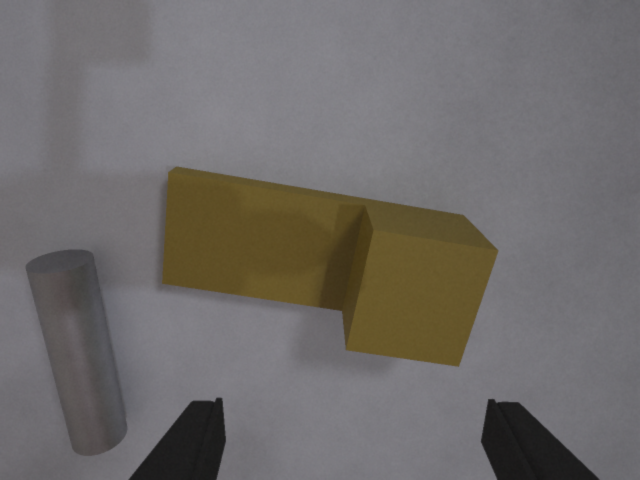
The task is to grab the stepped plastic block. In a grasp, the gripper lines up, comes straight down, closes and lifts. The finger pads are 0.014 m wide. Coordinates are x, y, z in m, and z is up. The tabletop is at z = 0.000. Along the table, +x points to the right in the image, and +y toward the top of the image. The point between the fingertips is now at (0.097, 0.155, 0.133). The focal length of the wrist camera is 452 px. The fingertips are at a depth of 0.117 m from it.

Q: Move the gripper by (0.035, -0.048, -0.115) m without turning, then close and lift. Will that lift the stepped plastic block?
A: No

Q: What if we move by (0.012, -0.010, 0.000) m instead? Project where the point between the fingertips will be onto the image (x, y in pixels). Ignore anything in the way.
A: (397, 448)

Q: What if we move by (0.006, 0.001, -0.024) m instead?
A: (368, 359)

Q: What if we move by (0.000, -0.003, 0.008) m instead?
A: (356, 453)

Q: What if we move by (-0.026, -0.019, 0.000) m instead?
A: (258, 474)
